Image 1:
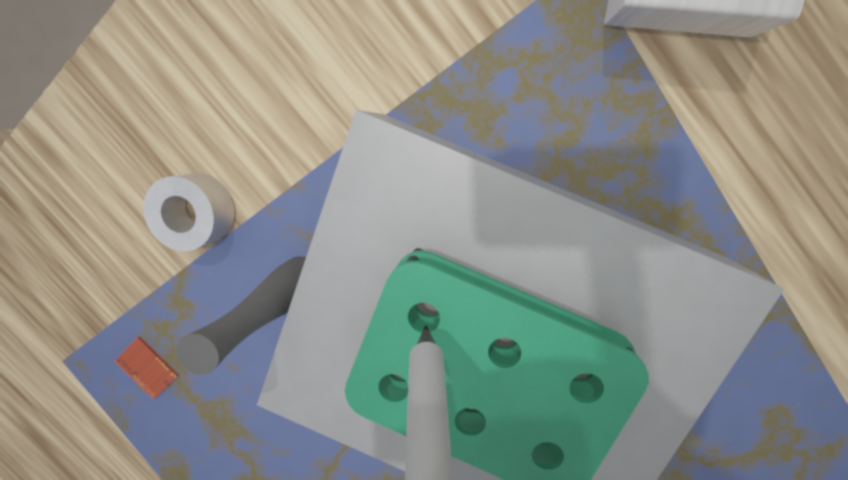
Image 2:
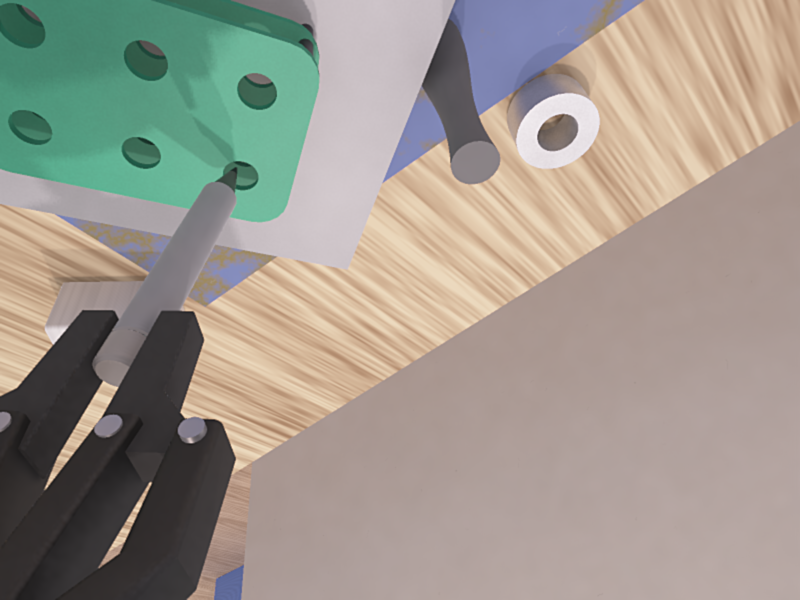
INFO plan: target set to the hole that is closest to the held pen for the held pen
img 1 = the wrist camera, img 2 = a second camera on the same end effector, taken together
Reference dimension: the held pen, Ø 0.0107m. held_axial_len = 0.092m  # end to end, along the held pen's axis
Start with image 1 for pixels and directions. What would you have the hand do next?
Swing the held pen's back end 10.7° to the left and 2.9° toward the viewer, pivoting on its leading end. Move the held pen 2 mm to the left and 3 mm toward the viewer. Then push it straight in.
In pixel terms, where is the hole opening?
(423, 317)
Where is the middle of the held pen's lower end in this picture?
(425, 326)
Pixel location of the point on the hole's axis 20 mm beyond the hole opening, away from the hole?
(414, 342)
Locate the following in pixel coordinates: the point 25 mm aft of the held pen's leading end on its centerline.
(426, 368)
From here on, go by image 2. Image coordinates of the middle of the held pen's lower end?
(236, 168)
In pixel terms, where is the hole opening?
(240, 176)
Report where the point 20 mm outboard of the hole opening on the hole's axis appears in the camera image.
(235, 212)
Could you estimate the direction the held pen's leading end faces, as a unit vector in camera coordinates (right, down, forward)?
[0.06, -0.65, 0.76]
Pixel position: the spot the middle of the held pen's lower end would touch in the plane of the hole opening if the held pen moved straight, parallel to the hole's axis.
(236, 168)
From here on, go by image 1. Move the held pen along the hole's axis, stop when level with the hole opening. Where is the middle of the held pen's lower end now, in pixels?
(426, 326)
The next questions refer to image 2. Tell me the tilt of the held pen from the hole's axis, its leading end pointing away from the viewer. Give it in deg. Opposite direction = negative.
2.7
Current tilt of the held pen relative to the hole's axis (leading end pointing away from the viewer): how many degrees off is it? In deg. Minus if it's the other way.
2.7
